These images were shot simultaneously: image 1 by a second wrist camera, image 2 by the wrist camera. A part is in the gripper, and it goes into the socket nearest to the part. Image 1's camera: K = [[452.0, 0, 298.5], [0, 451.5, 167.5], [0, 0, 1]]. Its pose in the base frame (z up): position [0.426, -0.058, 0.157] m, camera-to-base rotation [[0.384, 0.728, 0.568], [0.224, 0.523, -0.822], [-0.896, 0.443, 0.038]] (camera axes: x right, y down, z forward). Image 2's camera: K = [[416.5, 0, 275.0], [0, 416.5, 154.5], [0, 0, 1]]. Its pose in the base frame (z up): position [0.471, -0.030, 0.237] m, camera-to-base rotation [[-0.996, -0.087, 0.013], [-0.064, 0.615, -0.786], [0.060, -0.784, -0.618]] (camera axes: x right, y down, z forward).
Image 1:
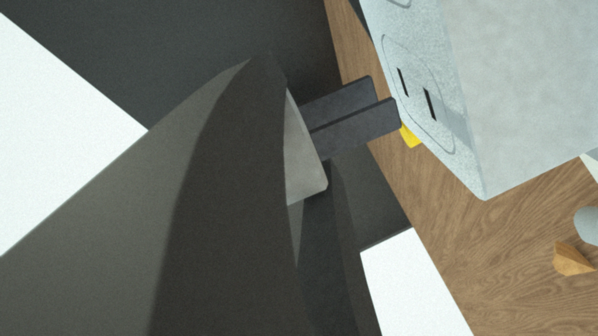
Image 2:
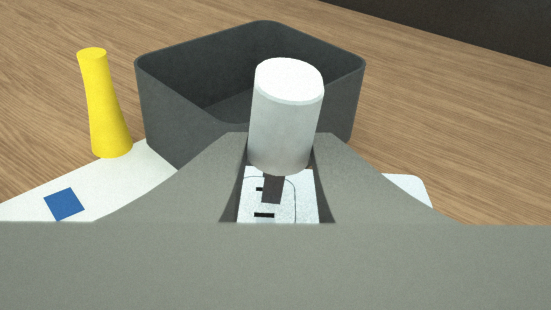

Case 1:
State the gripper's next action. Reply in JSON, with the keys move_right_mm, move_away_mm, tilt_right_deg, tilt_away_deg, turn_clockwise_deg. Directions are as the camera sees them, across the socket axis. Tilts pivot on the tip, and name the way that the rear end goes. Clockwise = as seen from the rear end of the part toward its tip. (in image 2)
{"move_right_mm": -1.8, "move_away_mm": 0.1, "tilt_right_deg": -4, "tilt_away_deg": 0, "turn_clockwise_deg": 0}
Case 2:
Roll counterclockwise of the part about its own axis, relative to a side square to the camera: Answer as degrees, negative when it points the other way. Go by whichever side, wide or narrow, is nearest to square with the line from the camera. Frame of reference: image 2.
5
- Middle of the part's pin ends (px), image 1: [385, 99]
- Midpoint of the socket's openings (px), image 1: [415, 93]
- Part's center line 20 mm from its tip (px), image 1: [292, 138]
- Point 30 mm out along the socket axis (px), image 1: [280, 159]
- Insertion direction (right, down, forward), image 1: [0.90, -0.44, -0.04]
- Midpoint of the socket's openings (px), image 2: [264, 201]
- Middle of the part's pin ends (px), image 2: [270, 189]
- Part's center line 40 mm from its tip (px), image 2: [288, 86]
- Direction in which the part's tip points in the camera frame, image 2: [-0.13, 0.78, 0.61]
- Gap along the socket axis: 6 mm
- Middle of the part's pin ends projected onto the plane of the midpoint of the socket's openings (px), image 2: [269, 202]
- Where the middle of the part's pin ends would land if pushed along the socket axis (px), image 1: [413, 85]
